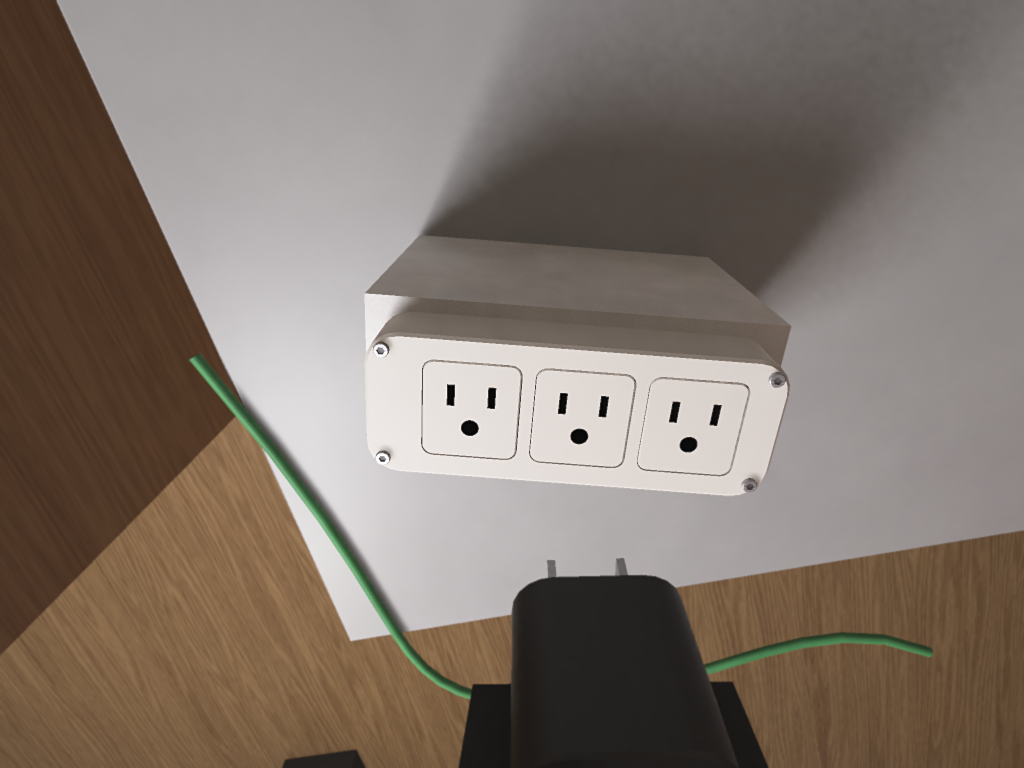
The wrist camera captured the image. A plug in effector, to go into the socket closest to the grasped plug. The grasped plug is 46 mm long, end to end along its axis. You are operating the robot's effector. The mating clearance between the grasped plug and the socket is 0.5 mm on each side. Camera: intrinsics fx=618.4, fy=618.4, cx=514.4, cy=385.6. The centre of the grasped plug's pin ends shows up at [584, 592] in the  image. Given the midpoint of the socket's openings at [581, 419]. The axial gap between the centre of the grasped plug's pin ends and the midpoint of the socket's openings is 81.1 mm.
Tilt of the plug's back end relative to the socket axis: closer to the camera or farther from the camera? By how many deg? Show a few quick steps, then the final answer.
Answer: Tip at [584, 592]
30 mm back along its center line: [605, 738]
If it were straight, that would be at [599, 737]
The difference has a component of 1.8 px farther from the camera
At about 4.71 px/mm, that's 1.8 / 4.71 = 0.4 mm
Its back end leans asin(0.4 / 30) = 1° that way, so its tip points closer to the camera
So: Farther, 1 deg
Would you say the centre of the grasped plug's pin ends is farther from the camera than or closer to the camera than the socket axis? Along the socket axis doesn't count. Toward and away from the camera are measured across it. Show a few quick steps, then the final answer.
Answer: Tip at [584, 592], socket at [581, 419]
Gap along the axis ≈ 81.1 mm
Pushed straight in, it lands at [565, 407]
Its miss has a component of 14.5 px closer to the camera
Scale that way ≈ 2.87 px/mm
Offset = 14.5 / 2.87 = 5.1 mm
So: Closer
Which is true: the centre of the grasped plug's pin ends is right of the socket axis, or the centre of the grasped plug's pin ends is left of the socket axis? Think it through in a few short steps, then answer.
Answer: Tip at [584, 592], socket at [581, 419]
Gap along the axis ≈ 81.1 mm
Pushed straight in, it lands at [565, 407]
Its miss has a component of 14.6 px left
Scale that way ≈ 3.22 px/mm
Offset = 14.6 / 3.22 = 4.5 mm
So: Left
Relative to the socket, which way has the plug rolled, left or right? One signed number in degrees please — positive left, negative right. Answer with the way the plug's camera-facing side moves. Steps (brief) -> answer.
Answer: Across its tip, its midline runs from [547, 593] to [621, 591]
Matched to the socket, that would run from [547, 590] to [621, 594]
So it's rolled about 6° left
So: 6
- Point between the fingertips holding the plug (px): [600, 706]
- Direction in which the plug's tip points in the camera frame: [0.00, -0.41, 0.91]
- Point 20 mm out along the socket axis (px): [586, 451]
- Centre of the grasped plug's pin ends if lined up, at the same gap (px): [610, 610]
